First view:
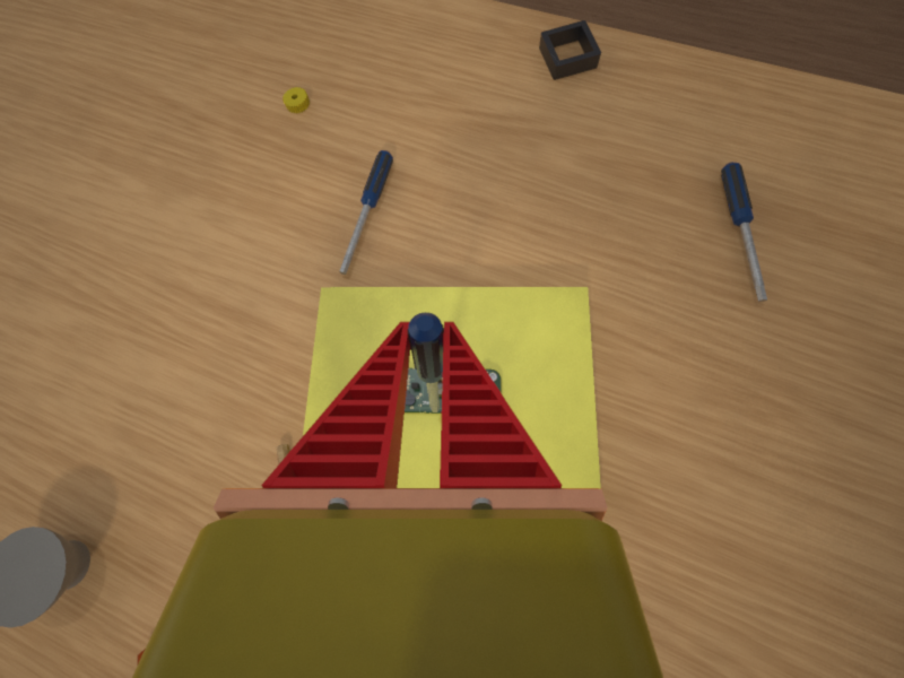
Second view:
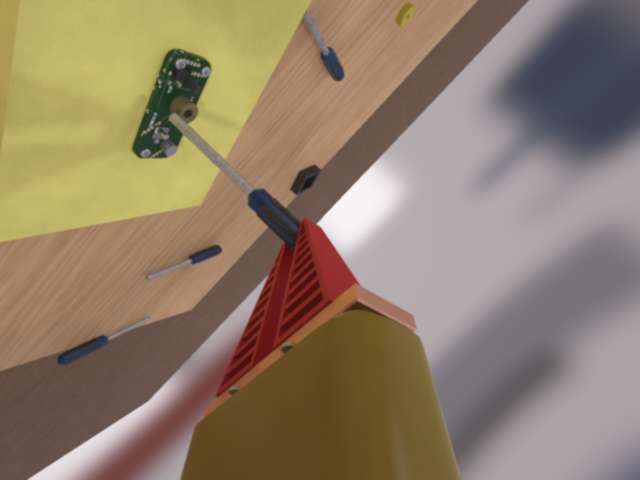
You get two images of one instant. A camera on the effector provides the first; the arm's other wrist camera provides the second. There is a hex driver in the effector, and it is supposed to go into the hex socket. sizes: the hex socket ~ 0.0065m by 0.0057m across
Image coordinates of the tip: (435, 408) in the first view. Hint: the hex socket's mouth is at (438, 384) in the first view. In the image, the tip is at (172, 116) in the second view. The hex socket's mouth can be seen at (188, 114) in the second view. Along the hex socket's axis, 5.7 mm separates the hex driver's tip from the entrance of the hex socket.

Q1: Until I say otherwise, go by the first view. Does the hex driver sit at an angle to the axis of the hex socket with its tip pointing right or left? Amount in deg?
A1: left, 4°
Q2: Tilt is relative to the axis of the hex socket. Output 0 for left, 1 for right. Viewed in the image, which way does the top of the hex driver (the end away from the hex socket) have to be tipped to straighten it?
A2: 0
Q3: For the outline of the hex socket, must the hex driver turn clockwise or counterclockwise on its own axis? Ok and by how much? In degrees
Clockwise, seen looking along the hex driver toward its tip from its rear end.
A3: Can't tell exactly from this view: somewhere between 17° clockwise and 12° counterclockwise. A closer look or another angle would help.
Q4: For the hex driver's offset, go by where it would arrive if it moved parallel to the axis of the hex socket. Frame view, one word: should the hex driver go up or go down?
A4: up
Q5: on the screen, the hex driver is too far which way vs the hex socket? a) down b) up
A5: a
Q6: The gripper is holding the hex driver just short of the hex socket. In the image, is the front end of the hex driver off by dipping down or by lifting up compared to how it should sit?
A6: down
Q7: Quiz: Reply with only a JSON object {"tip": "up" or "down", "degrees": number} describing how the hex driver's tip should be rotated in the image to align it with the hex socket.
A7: {"tip": "up", "degrees": 9}
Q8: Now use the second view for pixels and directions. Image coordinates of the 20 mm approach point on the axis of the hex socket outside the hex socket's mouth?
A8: (211, 136)
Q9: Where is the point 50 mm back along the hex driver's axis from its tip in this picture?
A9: (241, 182)
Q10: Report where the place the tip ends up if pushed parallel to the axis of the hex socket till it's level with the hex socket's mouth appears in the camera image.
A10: (165, 109)
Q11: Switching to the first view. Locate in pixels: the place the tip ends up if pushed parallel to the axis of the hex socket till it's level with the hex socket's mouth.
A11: (436, 409)
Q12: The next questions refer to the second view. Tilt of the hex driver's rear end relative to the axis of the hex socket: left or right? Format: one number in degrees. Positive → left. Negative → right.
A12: -1
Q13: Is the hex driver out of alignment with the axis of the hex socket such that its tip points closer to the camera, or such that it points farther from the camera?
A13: closer
